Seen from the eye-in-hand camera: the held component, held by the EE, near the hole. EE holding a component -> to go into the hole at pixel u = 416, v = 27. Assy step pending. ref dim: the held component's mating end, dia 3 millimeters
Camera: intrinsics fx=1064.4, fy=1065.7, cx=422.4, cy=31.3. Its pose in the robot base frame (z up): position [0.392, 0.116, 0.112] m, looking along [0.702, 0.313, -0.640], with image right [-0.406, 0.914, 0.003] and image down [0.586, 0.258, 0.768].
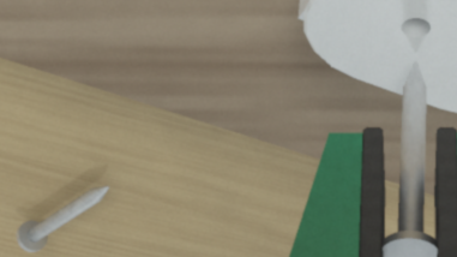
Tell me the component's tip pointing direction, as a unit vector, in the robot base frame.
[0.05, 0.05, -1.00]

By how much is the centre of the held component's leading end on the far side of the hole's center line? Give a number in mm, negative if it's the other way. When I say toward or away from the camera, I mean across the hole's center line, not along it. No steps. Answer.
5.7

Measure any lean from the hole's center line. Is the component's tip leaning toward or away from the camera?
It's leaning away from the camera.

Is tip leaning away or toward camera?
away

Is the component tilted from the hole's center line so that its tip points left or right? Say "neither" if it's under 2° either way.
neither

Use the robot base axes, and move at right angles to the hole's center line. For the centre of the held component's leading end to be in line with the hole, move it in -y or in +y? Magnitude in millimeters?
-y, 2.2 mm
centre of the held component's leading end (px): (415, 62)
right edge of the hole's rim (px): (430, 27)
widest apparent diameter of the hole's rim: 30 px
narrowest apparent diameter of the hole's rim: 19 px
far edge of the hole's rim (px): (415, 37)
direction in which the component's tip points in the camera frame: [0.02, -0.72, 0.69]
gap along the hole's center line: 1.1 mm
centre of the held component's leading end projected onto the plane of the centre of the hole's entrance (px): (415, 55)
